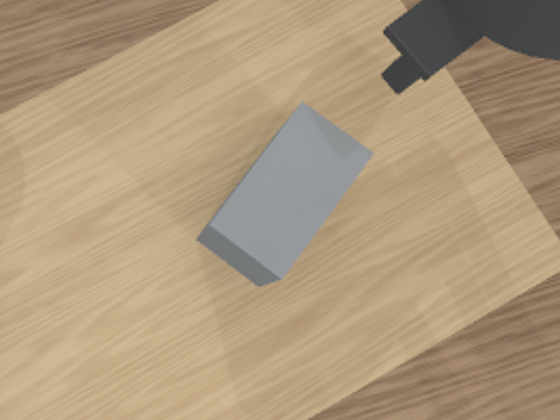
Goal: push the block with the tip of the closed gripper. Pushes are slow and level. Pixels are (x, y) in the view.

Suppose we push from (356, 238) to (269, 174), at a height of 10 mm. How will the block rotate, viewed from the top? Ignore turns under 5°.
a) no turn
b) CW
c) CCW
c
